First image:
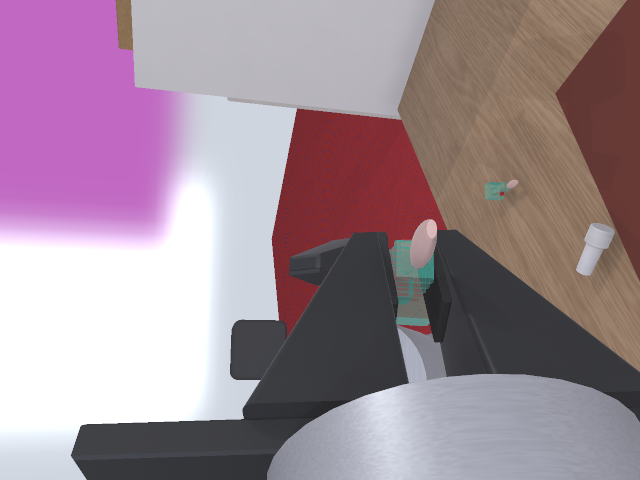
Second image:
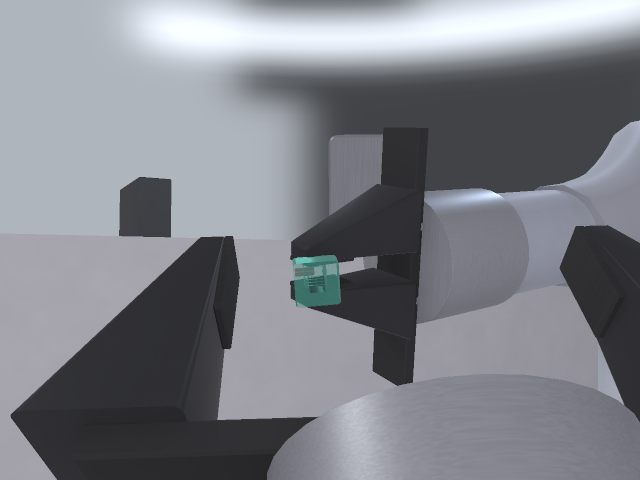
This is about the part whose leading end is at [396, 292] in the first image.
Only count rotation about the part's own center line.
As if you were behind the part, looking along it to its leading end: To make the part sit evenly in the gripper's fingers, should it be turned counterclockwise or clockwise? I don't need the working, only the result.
Counterclockwise
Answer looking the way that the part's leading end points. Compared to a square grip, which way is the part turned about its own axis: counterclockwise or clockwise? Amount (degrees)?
Clockwise, 5.2°
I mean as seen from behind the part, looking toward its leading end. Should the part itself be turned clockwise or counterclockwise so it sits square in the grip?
Counterclockwise
